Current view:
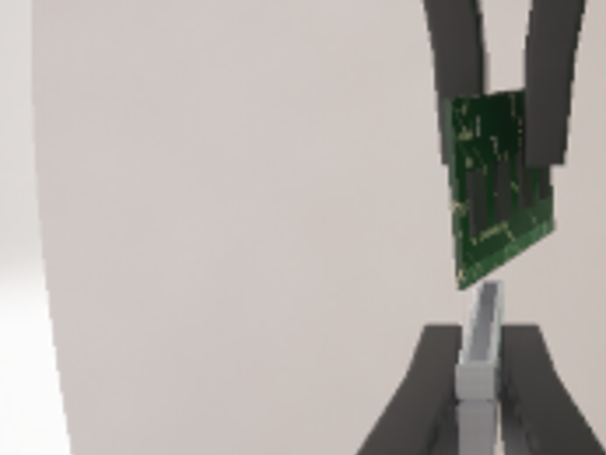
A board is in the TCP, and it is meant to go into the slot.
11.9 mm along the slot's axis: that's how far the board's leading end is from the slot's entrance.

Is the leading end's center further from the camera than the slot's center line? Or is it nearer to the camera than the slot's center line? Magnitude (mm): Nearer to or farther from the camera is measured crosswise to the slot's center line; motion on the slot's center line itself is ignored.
Unclear from this view: probably between 1.0 mm further and 13.0 mm further. I'd look again from closer, or from another side.

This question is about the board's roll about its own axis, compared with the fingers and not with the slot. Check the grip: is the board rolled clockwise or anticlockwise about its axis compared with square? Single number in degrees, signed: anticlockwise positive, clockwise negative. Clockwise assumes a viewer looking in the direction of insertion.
-20

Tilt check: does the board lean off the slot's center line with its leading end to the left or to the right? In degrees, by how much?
Right, 4 degrees

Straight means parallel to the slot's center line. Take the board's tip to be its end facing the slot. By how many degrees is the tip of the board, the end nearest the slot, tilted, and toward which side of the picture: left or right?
4° to the right

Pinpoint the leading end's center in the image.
[512, 257]

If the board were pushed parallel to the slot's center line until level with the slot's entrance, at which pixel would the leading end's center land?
[511, 307]

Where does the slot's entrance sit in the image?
[485, 315]

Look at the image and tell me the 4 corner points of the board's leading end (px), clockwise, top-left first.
[458, 290], [548, 231], [553, 232], [466, 290]

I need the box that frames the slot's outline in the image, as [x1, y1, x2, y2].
[466, 280, 498, 362]

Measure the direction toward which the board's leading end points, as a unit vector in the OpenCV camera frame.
[0.07, 0.99, 0.12]

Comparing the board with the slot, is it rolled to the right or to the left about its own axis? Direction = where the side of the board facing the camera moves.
Left

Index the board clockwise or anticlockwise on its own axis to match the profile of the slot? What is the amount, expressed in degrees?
Anticlockwise, 20 degrees

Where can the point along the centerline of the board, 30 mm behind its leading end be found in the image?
[504, 125]
